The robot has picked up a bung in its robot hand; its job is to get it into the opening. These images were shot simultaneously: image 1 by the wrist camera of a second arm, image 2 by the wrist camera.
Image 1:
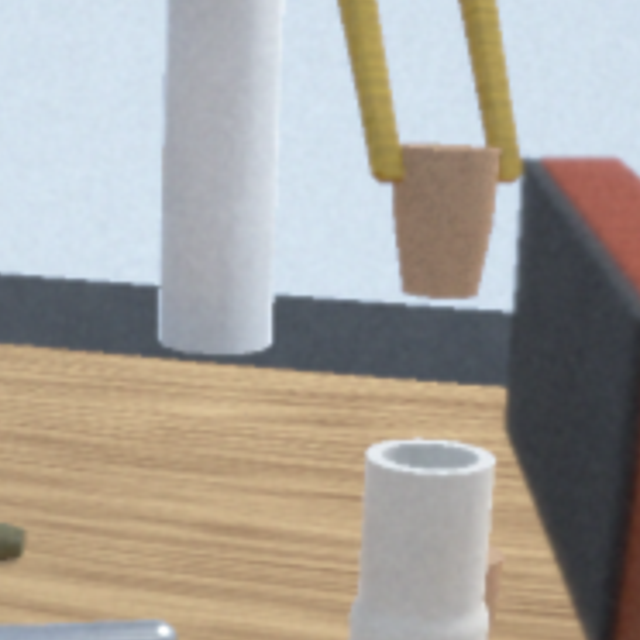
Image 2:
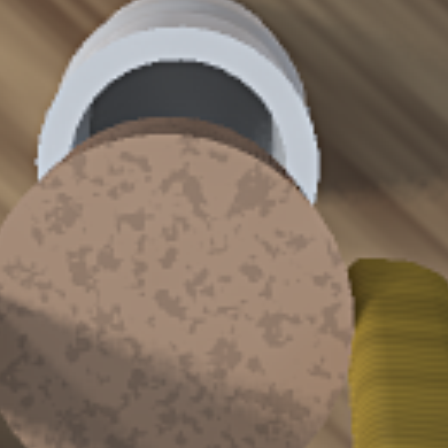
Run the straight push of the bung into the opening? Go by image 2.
Yes. It's lined up and straight, so guide it straight in.
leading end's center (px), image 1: x=439, y=293
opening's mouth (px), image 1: x=430, y=456
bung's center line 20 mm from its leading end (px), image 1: x=444, y=201
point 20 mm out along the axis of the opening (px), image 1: x=435, y=367
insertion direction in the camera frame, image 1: [-0.03, 0.99, 0.12]
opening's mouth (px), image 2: x=177, y=167
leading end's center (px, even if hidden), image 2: x=172, y=230
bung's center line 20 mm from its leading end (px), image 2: x=167, y=282
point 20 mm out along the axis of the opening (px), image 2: x=174, y=198
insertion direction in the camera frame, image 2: [0.03, -0.06, 1.00]
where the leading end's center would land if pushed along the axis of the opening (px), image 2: x=177, y=167
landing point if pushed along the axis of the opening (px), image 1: x=430, y=456
